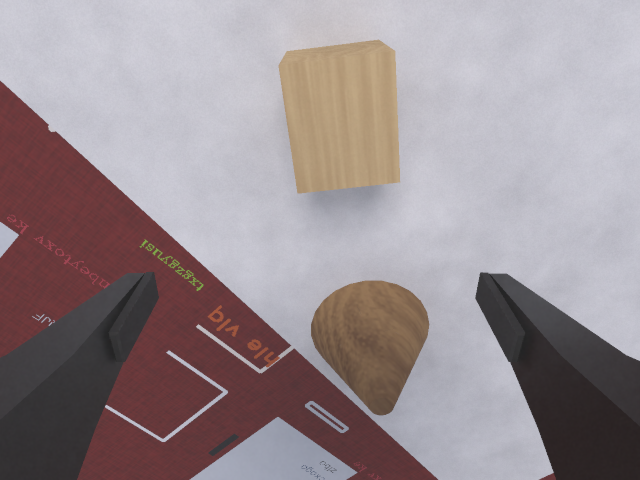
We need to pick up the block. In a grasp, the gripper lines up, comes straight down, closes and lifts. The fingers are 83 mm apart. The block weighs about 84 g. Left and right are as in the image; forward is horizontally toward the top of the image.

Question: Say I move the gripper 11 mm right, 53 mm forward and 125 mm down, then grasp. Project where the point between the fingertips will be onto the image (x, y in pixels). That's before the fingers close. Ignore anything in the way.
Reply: (341, 31)

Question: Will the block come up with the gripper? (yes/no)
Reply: no

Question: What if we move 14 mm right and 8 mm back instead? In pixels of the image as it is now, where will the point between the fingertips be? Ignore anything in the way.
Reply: (370, 308)

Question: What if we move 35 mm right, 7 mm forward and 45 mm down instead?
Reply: (420, 194)
